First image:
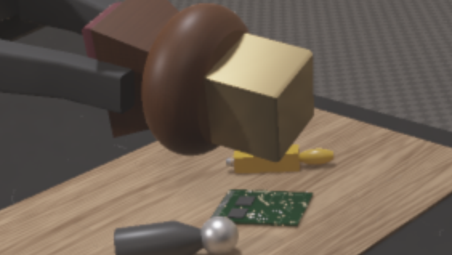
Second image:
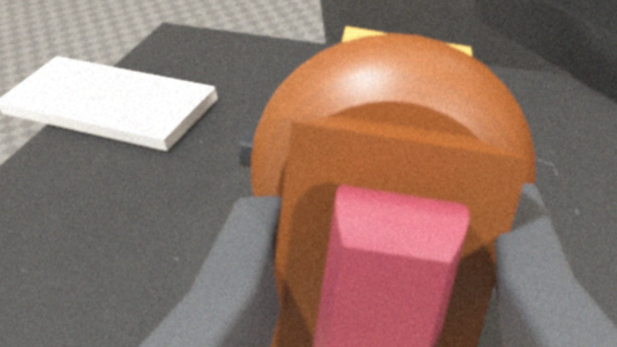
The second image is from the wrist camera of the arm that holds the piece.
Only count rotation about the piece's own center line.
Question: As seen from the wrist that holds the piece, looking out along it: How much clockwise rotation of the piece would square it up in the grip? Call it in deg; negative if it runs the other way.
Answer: -13.5
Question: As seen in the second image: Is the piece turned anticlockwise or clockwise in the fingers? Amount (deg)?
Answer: clockwise, 13.5°
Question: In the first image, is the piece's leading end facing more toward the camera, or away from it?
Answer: toward
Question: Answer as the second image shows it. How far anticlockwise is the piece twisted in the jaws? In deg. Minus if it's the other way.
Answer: -13.5
